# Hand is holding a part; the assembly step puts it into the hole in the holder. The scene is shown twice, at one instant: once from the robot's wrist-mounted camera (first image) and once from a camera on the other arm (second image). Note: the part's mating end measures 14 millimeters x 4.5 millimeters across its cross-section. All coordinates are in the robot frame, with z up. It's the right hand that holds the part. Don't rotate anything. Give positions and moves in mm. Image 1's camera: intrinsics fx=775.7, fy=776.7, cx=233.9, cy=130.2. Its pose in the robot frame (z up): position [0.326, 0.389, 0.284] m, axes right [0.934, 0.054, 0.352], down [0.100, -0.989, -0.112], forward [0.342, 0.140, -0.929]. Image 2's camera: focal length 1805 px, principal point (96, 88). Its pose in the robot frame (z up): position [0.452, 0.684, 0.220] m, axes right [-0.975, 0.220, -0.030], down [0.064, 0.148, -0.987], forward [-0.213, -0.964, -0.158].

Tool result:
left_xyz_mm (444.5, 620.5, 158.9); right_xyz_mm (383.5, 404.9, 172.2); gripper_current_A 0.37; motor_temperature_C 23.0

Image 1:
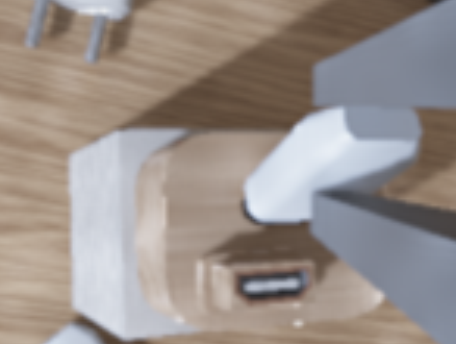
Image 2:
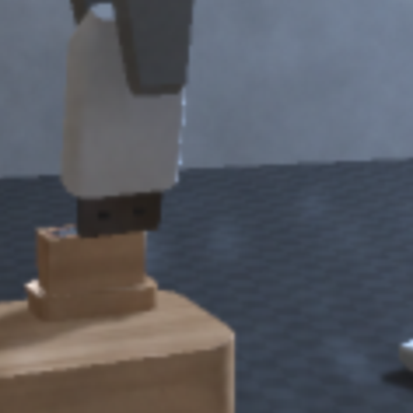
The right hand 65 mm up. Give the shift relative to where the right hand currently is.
(0.0, 0.0, 65.0)
